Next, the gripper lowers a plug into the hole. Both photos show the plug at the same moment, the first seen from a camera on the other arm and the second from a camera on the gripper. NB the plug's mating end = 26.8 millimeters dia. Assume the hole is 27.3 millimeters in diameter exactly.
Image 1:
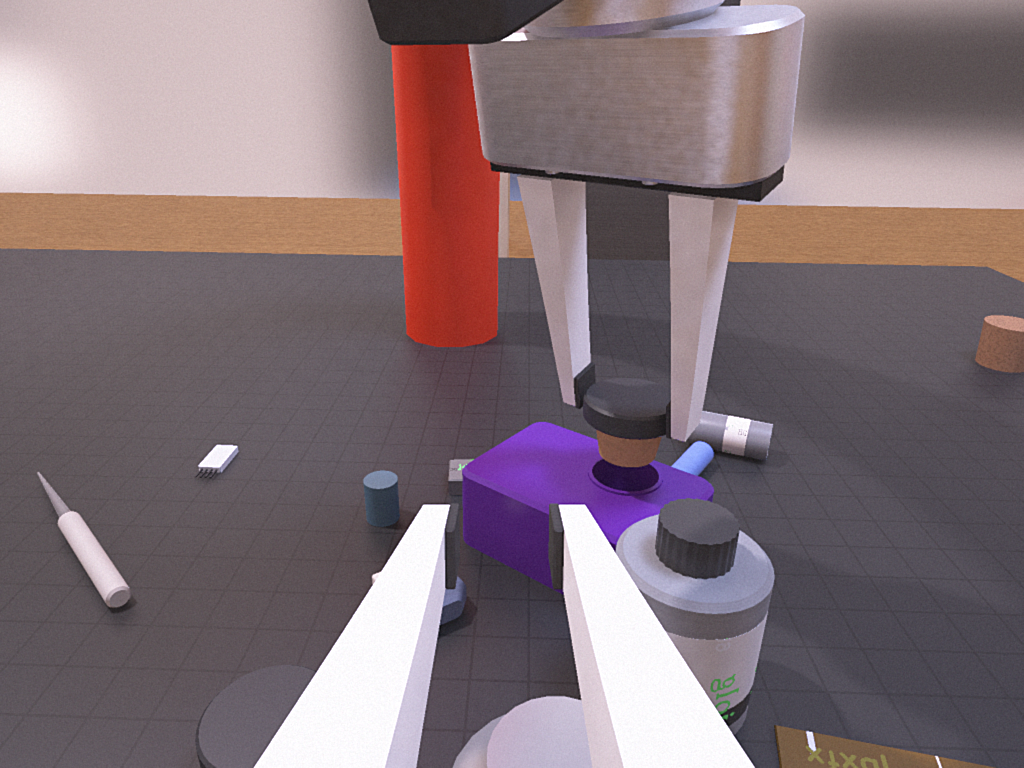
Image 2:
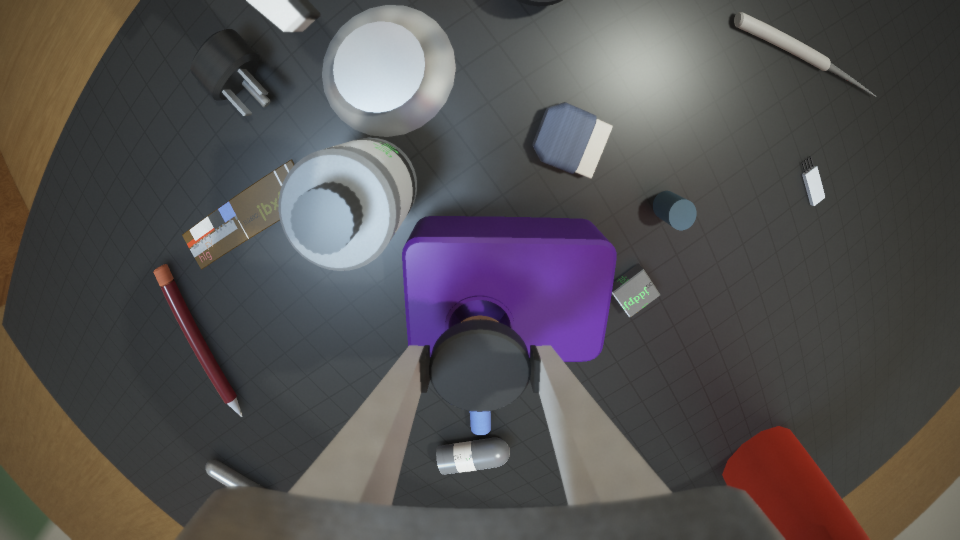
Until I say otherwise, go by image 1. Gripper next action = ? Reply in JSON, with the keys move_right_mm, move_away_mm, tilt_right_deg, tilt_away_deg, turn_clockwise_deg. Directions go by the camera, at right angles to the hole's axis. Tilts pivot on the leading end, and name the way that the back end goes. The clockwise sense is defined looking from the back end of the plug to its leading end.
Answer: {"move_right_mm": 0.1, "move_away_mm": -0.2, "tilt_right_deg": 0, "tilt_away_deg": 0, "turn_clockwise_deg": 0}
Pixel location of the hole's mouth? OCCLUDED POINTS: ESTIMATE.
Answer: (625, 473)
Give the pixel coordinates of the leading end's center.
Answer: (626, 452)
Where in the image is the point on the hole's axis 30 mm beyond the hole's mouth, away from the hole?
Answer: (631, 407)
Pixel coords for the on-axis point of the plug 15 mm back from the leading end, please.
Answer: (630, 419)
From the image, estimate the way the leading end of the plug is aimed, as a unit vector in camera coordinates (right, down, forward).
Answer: [-0.01, 0.92, 0.40]
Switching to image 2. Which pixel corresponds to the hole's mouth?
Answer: (479, 327)
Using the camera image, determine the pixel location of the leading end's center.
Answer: (480, 339)
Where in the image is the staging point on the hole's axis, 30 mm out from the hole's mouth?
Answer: (479, 367)
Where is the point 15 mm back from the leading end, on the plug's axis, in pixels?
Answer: (480, 359)
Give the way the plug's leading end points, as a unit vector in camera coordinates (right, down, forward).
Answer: [0.00, -0.37, 0.93]
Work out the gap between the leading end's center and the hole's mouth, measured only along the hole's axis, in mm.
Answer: 9.6
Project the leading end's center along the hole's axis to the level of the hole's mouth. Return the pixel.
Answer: (480, 328)
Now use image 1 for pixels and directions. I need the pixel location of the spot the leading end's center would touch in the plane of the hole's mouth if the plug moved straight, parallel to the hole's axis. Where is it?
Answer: (625, 472)
